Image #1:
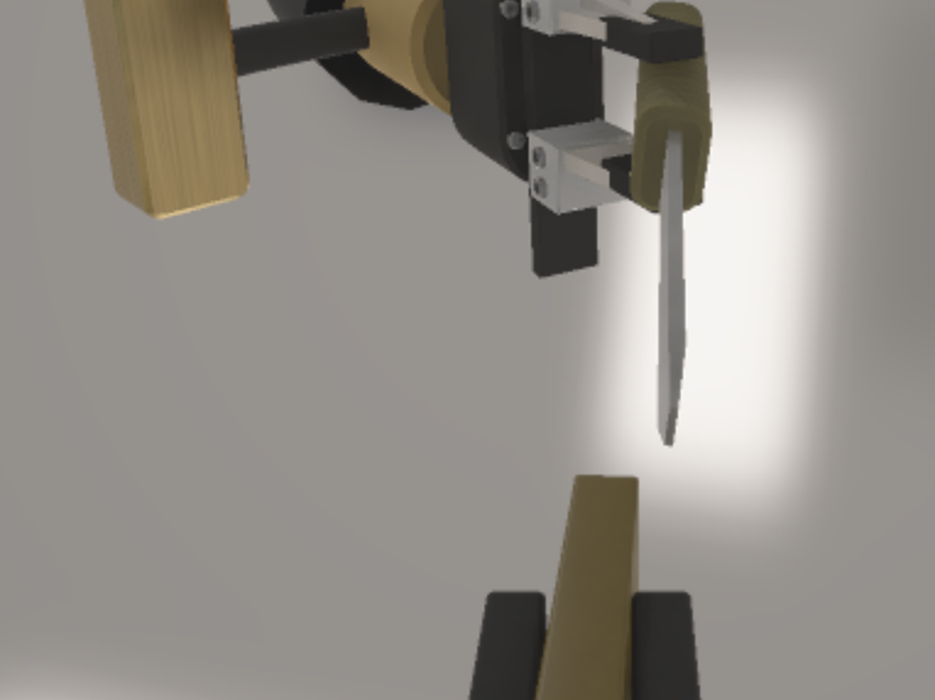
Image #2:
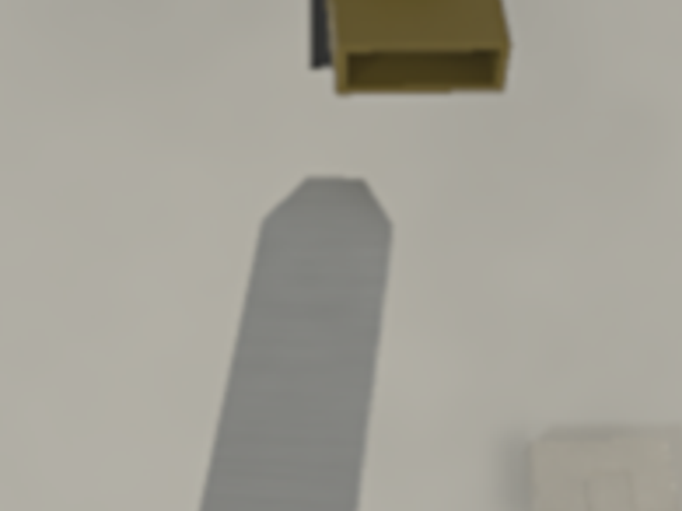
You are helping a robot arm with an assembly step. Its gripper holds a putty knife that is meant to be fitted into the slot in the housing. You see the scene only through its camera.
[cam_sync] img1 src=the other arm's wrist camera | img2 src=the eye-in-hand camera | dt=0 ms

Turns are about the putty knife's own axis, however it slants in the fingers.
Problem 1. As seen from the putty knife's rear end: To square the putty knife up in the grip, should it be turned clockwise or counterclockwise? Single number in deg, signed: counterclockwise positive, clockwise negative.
-7
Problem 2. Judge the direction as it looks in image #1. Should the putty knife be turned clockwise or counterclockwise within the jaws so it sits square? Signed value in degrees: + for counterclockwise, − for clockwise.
7
